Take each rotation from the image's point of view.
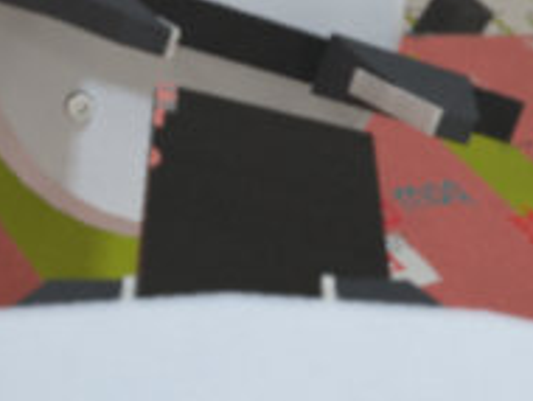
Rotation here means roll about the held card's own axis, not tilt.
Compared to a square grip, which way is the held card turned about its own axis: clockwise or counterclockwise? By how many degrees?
clockwise, 16.7 degrees
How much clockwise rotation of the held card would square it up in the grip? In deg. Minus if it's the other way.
-16.7
